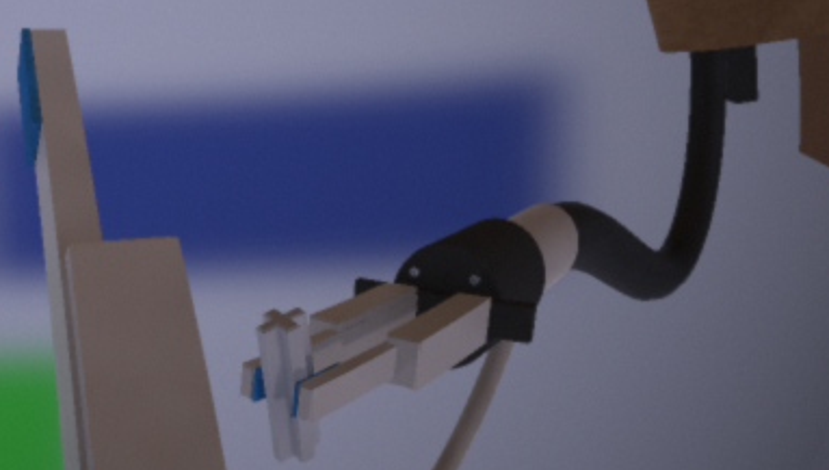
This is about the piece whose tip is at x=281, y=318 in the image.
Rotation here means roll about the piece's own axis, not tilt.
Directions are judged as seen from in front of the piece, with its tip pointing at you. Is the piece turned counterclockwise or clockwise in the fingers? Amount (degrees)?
18 degrees clockwise

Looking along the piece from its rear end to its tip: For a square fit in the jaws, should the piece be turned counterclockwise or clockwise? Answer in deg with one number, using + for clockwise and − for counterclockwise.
18

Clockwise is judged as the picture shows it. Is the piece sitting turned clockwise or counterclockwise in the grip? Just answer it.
clockwise
